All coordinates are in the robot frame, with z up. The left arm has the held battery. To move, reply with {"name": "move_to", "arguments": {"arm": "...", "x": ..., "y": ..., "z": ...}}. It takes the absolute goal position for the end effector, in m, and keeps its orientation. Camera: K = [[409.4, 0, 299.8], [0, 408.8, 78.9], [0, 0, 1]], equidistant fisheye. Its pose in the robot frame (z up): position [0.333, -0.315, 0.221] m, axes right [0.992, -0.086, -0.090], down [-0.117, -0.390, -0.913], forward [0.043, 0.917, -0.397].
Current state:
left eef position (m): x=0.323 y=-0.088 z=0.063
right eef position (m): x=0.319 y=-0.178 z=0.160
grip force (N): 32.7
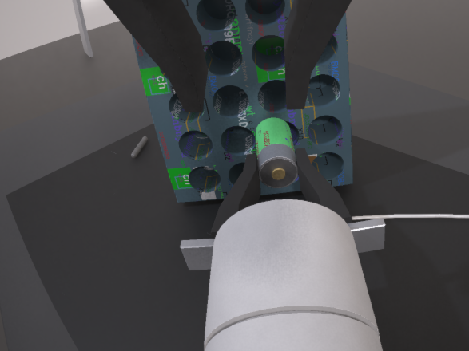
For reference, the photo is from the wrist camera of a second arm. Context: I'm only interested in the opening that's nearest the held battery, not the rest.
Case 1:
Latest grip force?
32.7 N
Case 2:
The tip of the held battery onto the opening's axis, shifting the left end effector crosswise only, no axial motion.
{"name": "move_to", "arguments": {"arm": "left", "x": 0.329, "y": -0.088, "z": 0.058}}
